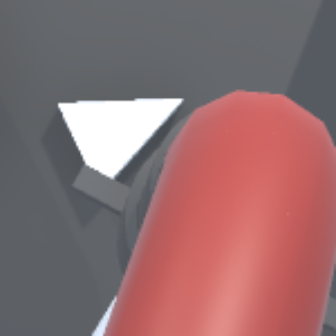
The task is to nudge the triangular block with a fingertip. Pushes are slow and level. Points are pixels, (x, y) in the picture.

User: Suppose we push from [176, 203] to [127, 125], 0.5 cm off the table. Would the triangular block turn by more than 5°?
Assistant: Yes.
